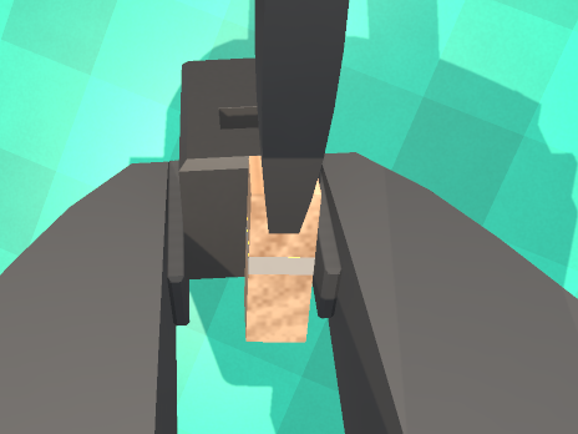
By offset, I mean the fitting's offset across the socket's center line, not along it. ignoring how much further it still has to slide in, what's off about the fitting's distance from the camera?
it's too close
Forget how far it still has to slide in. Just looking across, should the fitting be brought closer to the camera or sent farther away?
farther away
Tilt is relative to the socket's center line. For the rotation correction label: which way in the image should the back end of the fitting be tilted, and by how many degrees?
Left, 2°
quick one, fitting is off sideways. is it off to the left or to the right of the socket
to the right
